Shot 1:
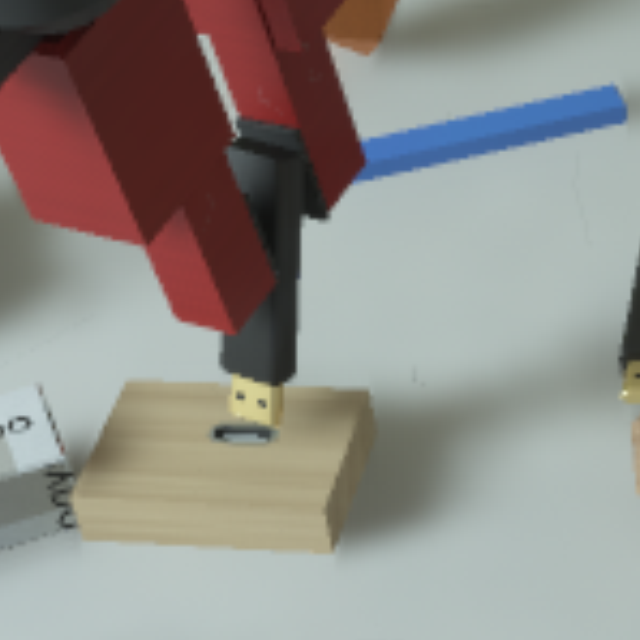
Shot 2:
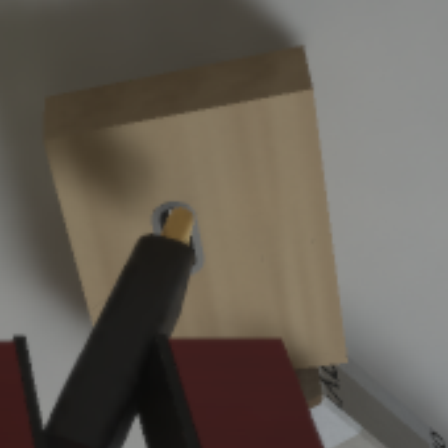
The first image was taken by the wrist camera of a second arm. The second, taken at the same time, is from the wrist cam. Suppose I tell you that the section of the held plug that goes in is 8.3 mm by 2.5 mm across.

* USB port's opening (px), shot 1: [243, 433]
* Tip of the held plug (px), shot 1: [256, 418]
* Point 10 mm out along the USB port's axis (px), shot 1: [230, 377]
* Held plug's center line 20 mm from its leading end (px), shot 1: [260, 283]
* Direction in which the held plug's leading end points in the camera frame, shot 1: [-0.07, 0.84, 0.54]
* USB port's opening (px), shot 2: [178, 239]
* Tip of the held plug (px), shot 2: [177, 239]
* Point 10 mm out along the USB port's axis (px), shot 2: [182, 300]
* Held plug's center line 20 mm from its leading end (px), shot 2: [124, 351]
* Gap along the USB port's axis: 3 mm
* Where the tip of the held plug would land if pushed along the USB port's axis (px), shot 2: [175, 221]
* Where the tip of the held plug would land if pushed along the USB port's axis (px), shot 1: [259, 435]
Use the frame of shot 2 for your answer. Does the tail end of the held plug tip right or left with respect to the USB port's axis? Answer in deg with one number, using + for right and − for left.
-16
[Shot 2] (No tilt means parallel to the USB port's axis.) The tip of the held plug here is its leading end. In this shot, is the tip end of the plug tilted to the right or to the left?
It's tilted to the right.
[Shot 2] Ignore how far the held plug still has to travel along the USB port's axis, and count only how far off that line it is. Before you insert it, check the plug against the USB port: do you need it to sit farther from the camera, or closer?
Farther
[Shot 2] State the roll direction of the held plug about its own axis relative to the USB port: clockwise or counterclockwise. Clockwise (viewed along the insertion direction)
Clockwise
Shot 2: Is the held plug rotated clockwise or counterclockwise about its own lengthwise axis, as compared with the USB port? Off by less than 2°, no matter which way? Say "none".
Clockwise
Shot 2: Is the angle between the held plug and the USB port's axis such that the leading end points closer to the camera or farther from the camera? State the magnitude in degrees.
6° farther
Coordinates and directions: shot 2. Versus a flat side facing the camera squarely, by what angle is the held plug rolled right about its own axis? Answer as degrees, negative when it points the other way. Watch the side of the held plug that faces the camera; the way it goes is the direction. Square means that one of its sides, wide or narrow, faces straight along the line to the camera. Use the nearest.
-10
